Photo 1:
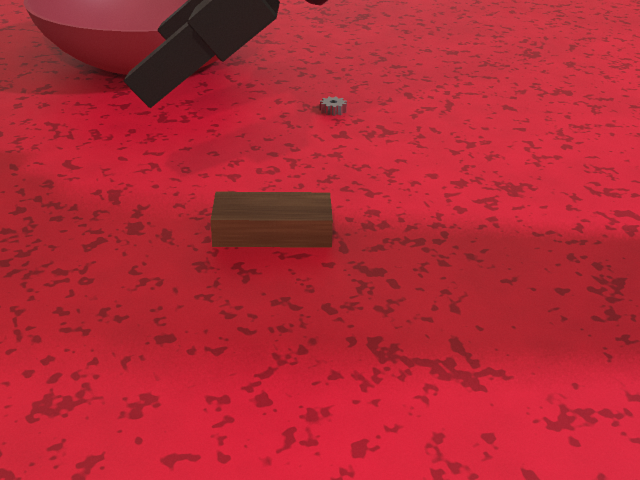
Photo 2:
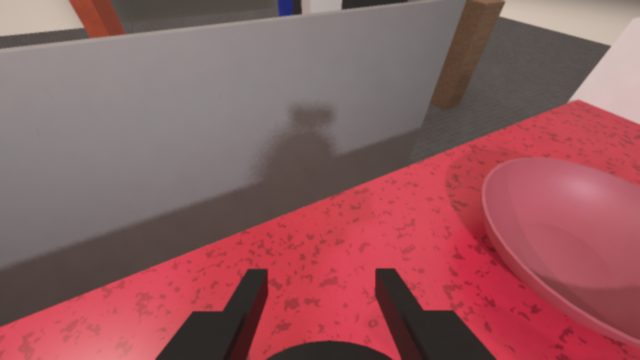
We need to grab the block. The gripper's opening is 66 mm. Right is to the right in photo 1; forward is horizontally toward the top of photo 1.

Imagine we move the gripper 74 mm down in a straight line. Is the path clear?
Yes.
